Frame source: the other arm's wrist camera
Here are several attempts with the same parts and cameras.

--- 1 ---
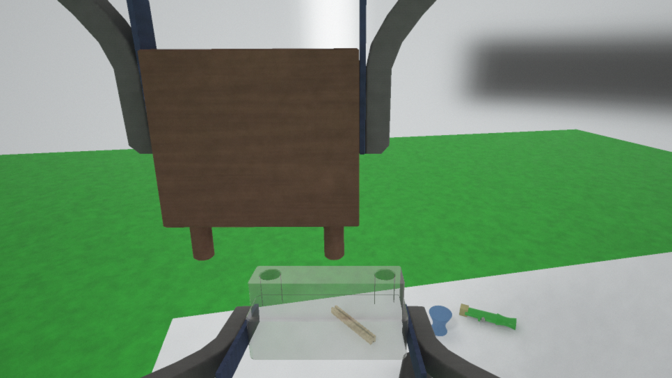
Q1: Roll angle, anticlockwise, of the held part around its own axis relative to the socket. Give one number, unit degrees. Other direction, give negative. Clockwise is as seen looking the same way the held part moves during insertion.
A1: 0
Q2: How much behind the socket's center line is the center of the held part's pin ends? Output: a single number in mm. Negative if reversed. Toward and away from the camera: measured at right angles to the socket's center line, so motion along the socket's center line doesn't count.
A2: -6.7

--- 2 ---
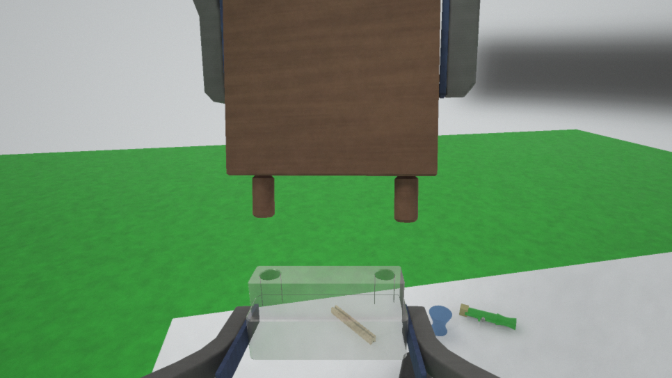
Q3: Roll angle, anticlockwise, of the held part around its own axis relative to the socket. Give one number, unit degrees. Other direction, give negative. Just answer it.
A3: -13
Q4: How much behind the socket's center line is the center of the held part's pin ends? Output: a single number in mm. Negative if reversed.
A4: -16.1

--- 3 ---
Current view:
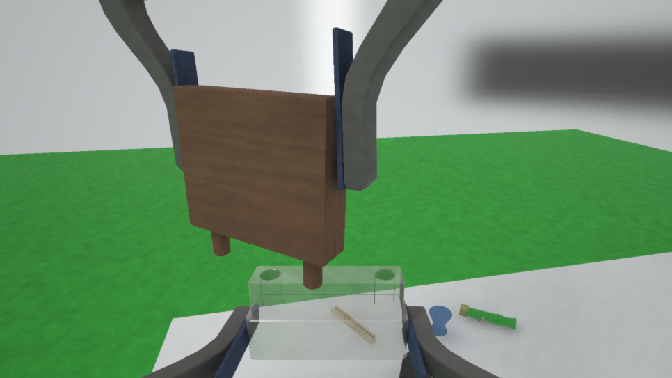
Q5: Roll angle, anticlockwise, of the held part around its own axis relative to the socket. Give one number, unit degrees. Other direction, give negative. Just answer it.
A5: -27

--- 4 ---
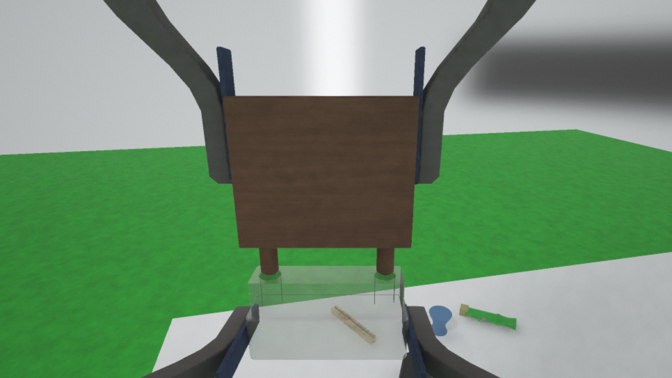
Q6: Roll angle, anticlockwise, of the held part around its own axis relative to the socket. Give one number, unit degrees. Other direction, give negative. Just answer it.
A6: 0
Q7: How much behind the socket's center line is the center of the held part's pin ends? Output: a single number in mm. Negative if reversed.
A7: 0.0
